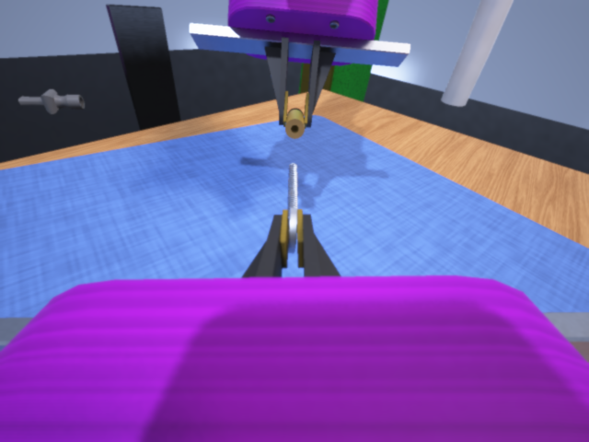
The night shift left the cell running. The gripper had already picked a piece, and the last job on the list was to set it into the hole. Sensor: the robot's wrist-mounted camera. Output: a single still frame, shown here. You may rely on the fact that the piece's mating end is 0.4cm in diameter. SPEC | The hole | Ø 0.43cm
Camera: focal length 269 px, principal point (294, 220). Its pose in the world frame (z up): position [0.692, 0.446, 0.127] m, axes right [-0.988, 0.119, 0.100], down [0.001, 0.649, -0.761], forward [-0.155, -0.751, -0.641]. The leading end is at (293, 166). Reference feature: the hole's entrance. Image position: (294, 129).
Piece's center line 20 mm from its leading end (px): (292, 195)
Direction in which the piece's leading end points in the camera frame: [0.00, -0.71, 0.71]
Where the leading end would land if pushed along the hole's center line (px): (294, 141)
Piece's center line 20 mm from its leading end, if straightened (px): (292, 186)
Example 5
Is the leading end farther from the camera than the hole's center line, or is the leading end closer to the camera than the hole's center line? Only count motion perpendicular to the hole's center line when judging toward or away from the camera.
Farther
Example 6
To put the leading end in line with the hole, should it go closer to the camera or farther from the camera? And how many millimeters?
6.9 mm closer
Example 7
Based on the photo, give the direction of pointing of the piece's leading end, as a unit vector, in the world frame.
[-0.11, -0.99, 0.09]
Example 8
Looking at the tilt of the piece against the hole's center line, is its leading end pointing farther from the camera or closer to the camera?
Closer
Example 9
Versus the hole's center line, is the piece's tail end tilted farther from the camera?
Yes
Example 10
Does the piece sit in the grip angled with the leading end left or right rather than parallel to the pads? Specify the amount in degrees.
0.1 degrees left
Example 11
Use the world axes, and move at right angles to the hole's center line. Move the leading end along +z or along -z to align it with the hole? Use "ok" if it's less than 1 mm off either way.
+z
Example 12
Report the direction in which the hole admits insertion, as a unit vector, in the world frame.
[-0.14, -0.98, -0.12]
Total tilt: 11.7 degrees
